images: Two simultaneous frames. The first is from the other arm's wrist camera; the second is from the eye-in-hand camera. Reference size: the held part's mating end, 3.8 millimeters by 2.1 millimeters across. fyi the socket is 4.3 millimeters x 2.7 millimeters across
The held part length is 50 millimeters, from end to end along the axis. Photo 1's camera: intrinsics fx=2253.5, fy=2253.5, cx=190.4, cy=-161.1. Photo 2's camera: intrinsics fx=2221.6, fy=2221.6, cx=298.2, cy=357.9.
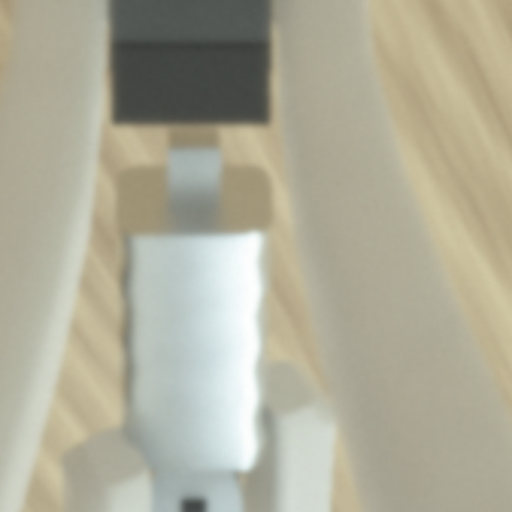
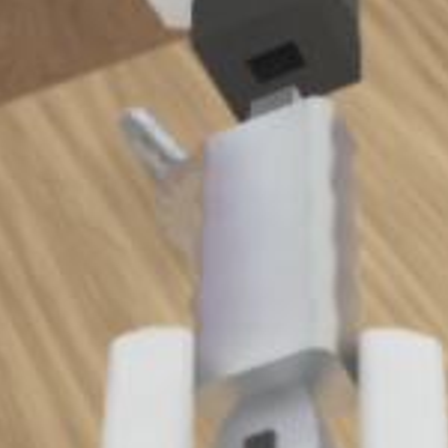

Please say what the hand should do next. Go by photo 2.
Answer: It's lined up and straight, so slide it straight in.

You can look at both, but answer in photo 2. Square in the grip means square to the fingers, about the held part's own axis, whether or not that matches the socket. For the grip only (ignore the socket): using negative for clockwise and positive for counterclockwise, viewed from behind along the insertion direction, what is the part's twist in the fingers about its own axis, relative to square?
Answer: 26°

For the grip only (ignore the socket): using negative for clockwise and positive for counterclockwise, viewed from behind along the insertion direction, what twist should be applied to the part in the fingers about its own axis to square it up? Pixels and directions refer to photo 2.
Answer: -26°

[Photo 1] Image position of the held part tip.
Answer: [193, 138]

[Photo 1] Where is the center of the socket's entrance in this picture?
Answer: [190, 79]

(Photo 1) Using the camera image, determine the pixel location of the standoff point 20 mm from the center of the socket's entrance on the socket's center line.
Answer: [190, 272]

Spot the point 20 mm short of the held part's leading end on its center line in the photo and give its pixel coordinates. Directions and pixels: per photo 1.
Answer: [193, 323]

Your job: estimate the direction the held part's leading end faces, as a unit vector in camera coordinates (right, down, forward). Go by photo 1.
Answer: [0.00, -0.79, -0.61]

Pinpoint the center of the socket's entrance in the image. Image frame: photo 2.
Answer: [276, 62]

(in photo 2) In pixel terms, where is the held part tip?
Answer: [278, 103]

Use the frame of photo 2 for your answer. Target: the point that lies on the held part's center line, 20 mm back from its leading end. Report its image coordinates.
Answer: [276, 267]

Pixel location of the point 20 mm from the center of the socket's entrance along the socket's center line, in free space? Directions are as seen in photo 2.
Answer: [274, 218]

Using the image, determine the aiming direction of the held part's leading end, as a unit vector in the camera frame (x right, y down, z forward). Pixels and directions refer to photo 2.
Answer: [0.00, -0.67, 0.74]

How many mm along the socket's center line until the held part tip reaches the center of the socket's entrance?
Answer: 5.7 mm

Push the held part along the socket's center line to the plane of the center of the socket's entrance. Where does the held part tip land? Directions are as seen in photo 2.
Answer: [278, 61]

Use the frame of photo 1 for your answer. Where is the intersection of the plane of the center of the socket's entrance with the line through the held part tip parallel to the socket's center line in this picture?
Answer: [194, 80]
